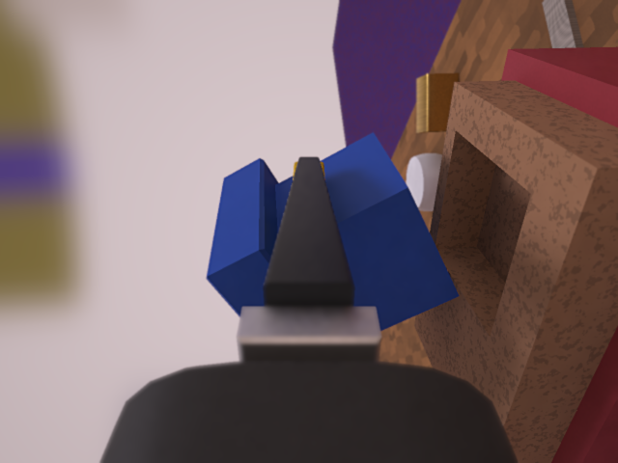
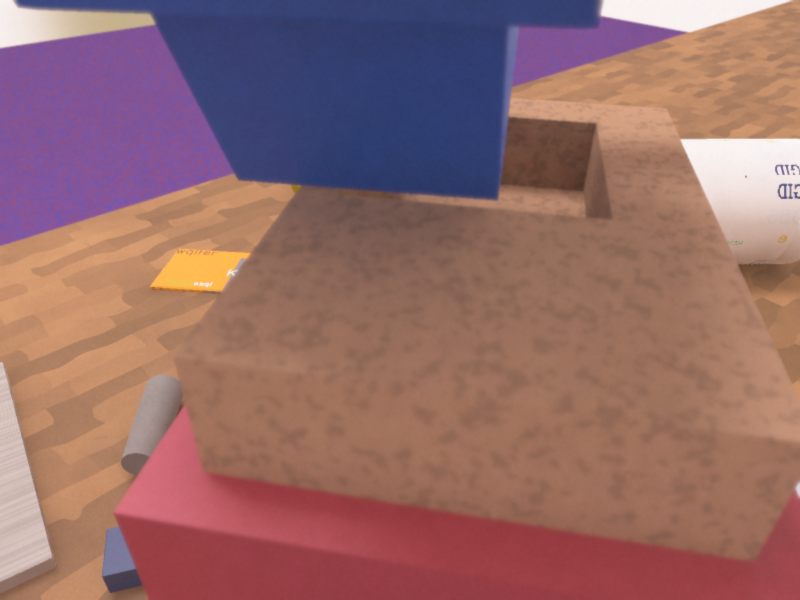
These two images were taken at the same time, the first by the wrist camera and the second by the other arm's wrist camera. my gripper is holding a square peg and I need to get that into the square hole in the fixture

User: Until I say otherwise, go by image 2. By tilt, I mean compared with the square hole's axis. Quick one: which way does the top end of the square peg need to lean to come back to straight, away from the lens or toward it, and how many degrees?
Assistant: Away from the lens, 28°
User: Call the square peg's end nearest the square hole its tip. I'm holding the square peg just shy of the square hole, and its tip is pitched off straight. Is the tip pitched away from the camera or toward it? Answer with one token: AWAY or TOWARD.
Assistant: AWAY
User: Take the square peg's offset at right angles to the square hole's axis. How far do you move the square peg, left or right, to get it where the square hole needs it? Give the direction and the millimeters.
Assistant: 16.1 mm right
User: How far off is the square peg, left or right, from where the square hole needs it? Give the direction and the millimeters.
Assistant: 16.1 mm left
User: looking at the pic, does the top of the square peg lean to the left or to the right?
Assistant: left
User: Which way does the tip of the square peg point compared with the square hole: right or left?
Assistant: Right
